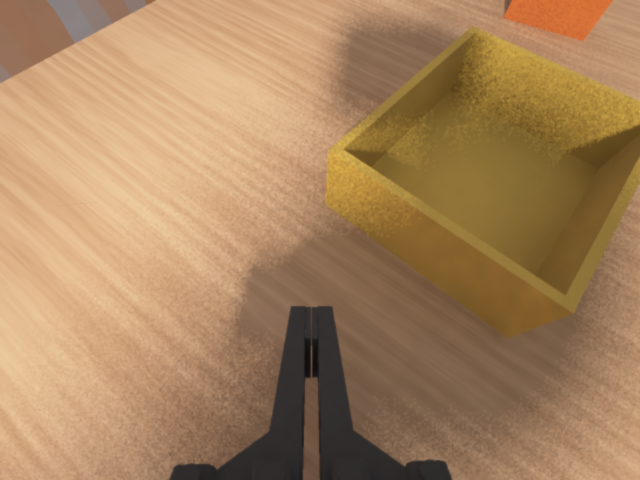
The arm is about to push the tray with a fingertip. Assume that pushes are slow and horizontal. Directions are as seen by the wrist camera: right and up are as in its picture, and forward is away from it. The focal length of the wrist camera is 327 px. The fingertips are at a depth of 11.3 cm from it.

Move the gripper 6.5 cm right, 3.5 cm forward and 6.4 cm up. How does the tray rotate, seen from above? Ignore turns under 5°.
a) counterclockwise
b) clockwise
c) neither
b

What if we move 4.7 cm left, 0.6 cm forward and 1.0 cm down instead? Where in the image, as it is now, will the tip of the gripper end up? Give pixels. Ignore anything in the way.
(183, 348)

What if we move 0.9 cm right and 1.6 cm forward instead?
(335, 314)

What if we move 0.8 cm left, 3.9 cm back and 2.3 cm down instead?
(272, 472)
